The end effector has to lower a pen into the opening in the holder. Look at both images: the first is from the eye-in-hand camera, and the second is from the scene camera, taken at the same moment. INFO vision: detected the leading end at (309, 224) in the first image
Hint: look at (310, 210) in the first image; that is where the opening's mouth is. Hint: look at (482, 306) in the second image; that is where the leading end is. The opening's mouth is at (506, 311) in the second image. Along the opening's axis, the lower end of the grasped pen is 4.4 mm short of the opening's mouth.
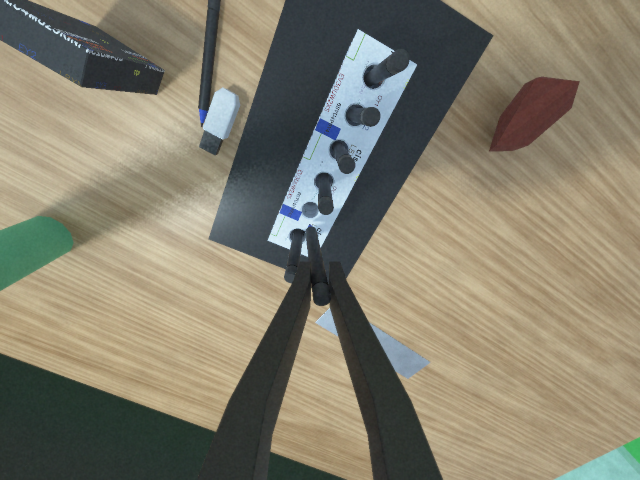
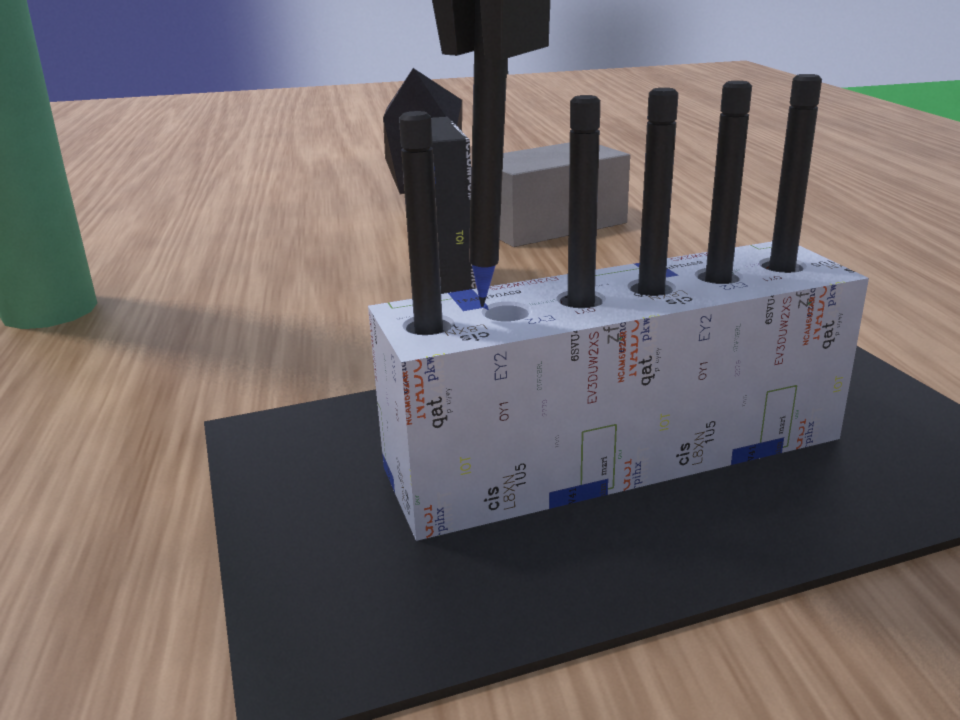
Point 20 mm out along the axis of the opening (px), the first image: (309, 220)
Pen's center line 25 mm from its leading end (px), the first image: (312, 238)
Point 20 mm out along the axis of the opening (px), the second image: (505, 246)
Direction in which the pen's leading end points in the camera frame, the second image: [-0.03, 0.86, 0.51]
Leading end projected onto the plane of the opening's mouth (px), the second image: (482, 320)
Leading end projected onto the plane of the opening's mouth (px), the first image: (309, 222)
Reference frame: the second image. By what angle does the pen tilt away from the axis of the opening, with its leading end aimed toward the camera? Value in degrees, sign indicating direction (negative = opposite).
-4
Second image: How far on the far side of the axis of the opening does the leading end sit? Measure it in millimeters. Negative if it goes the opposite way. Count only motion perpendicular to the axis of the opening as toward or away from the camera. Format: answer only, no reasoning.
-6.3
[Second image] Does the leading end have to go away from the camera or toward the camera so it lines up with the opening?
Away
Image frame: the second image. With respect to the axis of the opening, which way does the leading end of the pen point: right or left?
Left
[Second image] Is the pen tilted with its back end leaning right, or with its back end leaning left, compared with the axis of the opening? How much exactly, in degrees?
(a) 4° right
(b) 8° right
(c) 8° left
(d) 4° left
a
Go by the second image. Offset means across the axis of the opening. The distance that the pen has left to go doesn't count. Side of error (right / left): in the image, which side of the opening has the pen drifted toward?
Left
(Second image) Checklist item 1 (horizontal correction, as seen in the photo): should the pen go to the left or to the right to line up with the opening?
Right
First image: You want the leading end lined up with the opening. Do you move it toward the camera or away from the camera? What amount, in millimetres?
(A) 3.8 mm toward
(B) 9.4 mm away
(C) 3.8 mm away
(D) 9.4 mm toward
D
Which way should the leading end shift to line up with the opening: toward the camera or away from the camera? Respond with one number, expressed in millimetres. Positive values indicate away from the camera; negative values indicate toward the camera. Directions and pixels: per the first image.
-9.4
